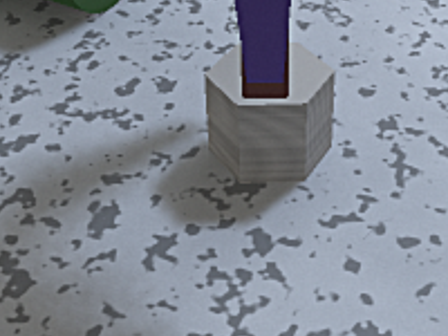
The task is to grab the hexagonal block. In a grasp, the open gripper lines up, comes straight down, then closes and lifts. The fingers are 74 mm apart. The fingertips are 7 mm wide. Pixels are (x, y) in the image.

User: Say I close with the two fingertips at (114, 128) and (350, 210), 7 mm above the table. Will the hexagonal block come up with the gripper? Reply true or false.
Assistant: false
